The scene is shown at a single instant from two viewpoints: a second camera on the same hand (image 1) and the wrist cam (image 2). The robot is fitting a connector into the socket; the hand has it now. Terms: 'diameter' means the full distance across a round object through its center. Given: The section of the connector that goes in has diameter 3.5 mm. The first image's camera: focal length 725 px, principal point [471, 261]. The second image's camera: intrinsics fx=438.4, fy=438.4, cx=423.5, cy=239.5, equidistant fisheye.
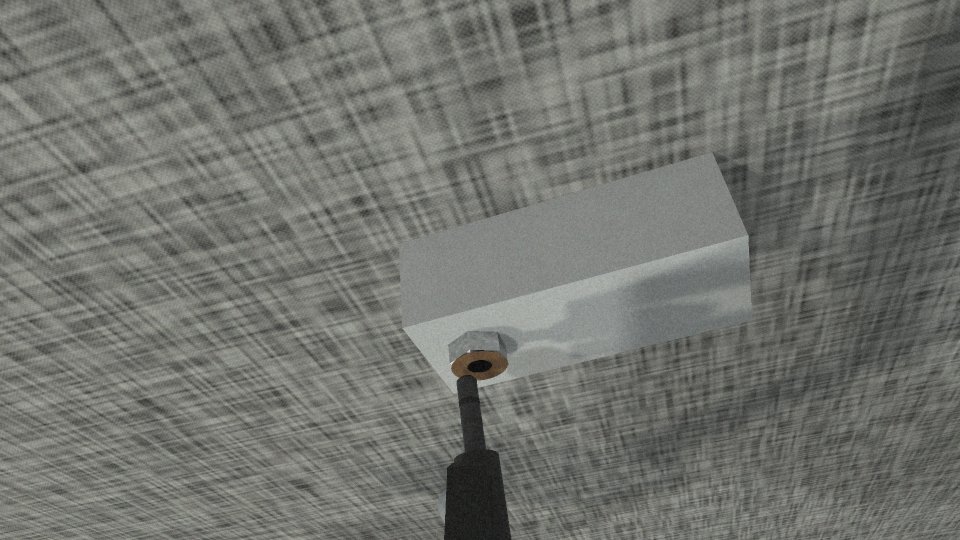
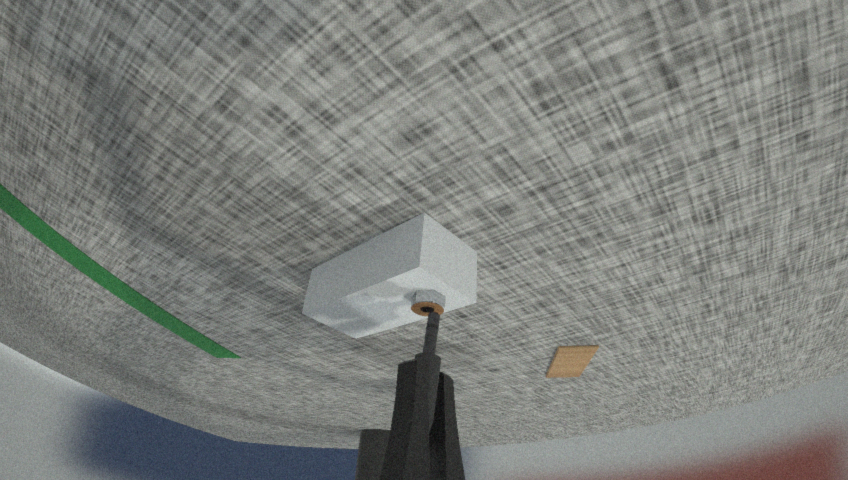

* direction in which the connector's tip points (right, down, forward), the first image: [-0.12, -0.82, 0.56]
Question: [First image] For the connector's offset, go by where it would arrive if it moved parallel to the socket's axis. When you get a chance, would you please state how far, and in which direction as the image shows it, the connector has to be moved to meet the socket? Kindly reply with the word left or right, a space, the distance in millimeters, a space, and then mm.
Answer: right 2.5 mm
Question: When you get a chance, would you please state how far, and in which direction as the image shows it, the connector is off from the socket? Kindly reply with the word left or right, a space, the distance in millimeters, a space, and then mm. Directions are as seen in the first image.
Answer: left 2.5 mm
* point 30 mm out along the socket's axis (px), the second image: [419, 409]
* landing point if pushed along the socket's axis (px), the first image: [465, 368]
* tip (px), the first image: [466, 378]
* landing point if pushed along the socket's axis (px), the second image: [434, 308]
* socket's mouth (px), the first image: [479, 366]
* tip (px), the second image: [434, 313]
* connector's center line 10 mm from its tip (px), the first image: [473, 433]
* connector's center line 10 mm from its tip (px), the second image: [429, 344]
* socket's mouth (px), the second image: [427, 309]
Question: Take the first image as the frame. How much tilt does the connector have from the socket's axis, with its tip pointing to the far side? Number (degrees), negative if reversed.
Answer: -4
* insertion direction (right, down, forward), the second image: [0.08, -0.82, 0.57]
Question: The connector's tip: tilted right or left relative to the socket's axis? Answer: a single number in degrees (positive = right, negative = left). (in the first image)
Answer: -1
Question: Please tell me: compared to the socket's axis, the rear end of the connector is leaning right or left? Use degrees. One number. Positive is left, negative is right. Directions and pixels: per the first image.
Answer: -1
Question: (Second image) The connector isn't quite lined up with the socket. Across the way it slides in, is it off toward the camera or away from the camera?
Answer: toward
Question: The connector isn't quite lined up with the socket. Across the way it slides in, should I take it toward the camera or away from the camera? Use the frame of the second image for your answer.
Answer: away
